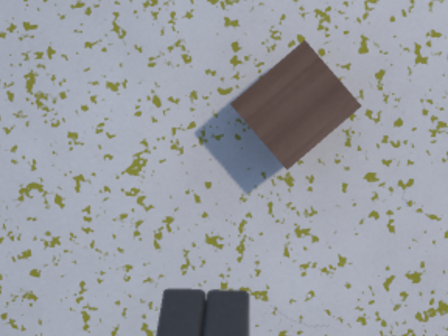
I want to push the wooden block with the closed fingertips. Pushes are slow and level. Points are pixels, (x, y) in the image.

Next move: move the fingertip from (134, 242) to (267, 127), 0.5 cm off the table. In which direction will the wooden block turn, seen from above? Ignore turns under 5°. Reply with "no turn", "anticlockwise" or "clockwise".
no turn
